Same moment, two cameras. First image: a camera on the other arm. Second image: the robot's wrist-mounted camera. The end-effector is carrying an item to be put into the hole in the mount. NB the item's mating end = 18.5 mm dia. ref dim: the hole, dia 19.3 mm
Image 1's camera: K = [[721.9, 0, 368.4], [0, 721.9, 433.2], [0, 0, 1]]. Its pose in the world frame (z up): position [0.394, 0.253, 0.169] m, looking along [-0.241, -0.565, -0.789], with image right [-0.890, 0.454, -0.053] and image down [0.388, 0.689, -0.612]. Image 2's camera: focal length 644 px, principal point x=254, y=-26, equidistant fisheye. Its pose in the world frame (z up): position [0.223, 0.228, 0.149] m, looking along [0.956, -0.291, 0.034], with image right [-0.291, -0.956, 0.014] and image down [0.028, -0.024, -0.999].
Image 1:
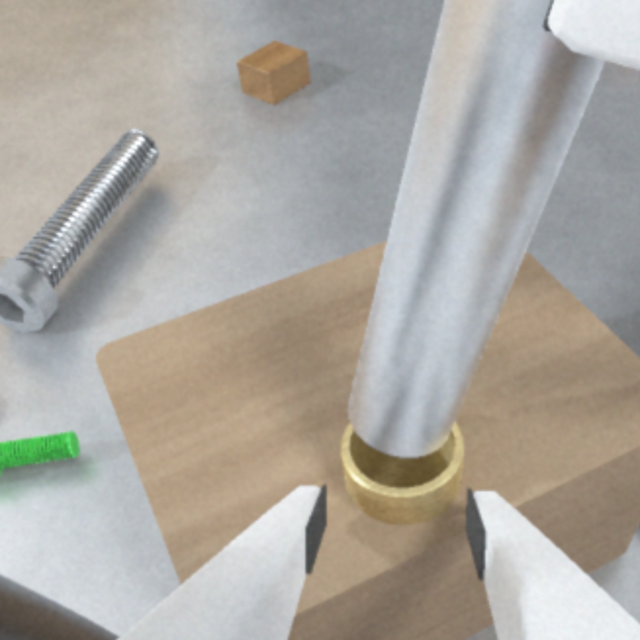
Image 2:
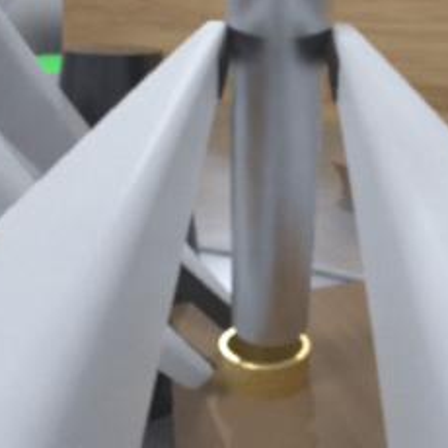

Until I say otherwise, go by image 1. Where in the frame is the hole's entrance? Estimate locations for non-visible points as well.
x=402, y=443
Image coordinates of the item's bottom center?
x=399, y=415
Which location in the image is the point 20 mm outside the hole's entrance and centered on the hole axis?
x=400, y=368
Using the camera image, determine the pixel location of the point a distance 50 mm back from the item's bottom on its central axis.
x=486, y=149
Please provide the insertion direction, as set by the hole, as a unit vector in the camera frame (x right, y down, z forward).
[0.05, 0.61, 0.79]
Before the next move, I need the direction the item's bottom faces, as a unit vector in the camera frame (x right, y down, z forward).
[-0.18, 0.64, 0.75]
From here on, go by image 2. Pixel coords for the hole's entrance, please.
x=264, y=343
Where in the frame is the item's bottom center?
x=269, y=320
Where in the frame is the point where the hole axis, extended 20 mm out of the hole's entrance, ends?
x=266, y=272
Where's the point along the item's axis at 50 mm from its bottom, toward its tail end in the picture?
x=276, y=140
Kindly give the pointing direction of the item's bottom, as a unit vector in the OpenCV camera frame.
[-0.01, 0.98, 0.20]
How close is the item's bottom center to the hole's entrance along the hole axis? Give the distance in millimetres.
7 mm
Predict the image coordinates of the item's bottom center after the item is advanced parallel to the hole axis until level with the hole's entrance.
x=269, y=343
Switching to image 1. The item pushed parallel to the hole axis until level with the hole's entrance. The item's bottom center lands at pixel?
x=400, y=439
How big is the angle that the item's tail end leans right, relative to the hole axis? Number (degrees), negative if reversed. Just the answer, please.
13
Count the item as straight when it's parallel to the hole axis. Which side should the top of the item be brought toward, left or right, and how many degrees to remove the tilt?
Left, 13°
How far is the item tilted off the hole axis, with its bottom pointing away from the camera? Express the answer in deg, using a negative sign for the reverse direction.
-3
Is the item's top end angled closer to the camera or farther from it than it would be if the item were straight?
It's angled farther from the camera.
